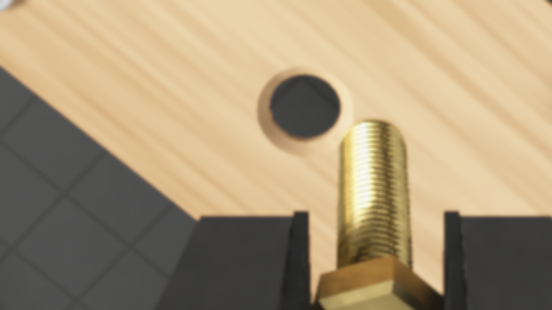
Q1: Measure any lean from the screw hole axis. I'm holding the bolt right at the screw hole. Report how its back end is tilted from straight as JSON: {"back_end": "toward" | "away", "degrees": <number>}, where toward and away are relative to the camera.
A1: {"back_end": "away", "degrees": 3.7}
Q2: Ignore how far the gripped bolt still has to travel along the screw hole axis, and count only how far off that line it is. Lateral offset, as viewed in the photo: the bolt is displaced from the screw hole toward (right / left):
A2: Right
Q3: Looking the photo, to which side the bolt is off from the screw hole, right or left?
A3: Right
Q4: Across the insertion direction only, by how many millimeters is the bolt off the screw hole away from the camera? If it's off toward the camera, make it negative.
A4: -2.9 mm
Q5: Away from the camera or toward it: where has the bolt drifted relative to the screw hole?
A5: Toward it
